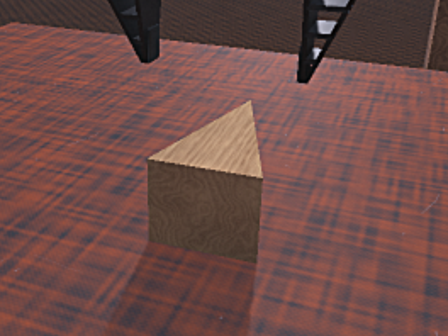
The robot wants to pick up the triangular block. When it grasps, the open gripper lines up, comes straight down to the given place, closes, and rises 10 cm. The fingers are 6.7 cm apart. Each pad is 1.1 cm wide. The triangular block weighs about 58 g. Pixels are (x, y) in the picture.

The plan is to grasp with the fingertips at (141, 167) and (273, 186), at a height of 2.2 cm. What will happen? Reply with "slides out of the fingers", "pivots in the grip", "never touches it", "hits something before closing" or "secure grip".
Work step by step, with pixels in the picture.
Way in: clear.
The fingers overlap it by 2.2 cm from their tips.
Width at the pads: 3.5 cm
Once gripped, the pads press on it about 15° from head-on.
Weight: about 58 g
Center of mass: (220, 182), 0.3 cm horizontally from the middle of where it's gripped
The pads can hold that.
Answer: secure grip
